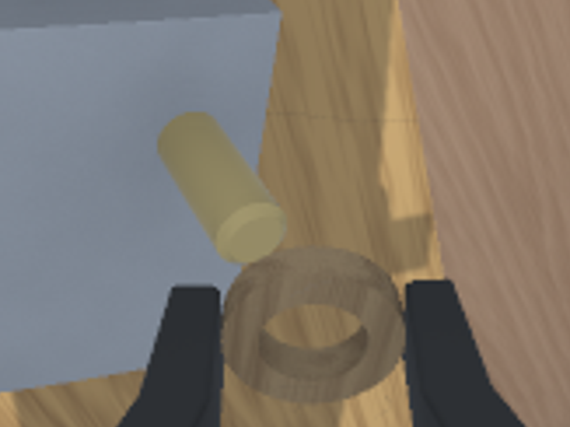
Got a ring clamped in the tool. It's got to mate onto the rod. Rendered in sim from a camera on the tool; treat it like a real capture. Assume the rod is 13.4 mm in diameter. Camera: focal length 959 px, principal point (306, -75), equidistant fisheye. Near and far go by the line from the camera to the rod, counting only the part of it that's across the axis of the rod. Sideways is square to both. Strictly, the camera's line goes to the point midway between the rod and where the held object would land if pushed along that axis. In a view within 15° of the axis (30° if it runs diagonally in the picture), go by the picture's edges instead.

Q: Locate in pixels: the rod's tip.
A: (256, 240)

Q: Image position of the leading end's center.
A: (312, 311)

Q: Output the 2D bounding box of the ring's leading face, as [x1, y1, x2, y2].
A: [223, 244, 400, 371]

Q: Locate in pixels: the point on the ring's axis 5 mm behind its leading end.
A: (313, 338)

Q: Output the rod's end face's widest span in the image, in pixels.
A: 57

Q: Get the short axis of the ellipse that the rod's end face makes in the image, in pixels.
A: 39

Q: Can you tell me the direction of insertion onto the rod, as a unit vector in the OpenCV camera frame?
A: [-0.45, -0.36, 0.82]

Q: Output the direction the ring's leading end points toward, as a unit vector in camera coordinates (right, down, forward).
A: [-0.02, -0.34, 0.94]

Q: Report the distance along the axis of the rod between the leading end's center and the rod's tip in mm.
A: 35 mm

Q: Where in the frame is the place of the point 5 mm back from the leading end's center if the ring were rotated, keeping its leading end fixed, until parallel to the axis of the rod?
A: (330, 336)

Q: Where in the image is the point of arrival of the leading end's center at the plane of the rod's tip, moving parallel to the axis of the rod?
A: (212, 167)

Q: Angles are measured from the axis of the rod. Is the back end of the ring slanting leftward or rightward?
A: It slants leftward.

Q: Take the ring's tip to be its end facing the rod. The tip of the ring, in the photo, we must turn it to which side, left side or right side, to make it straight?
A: left

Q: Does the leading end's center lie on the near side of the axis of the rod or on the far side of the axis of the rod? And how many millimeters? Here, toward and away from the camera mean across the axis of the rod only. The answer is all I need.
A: 20 mm to the near side

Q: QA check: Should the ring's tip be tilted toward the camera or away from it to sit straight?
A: The tip should be tilted 14° toward the camera.

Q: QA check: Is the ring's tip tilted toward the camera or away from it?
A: The tip is tilted 14° away from the camera.

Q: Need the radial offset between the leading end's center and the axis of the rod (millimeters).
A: 20
